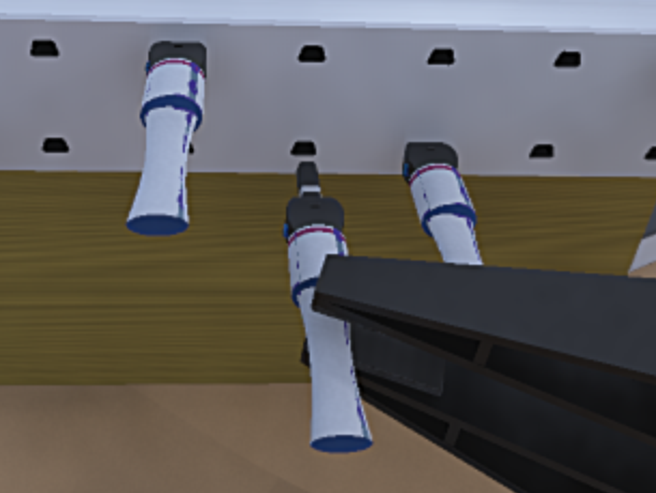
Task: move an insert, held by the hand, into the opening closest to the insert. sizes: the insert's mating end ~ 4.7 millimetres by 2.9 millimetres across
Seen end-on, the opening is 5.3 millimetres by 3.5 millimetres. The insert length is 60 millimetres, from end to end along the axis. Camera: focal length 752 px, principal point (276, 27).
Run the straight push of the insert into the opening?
Yes. It's lined up and straight, so guide it straight in.
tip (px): (307, 166)
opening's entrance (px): (303, 148)
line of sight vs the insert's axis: 40°
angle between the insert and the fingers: 71°
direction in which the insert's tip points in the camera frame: [-0.05, -0.49, 0.87]
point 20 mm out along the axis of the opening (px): (311, 213)
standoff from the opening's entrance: 6.0 mm
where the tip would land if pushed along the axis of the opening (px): (304, 148)
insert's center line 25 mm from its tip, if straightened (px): (318, 256)
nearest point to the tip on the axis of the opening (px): (306, 166)
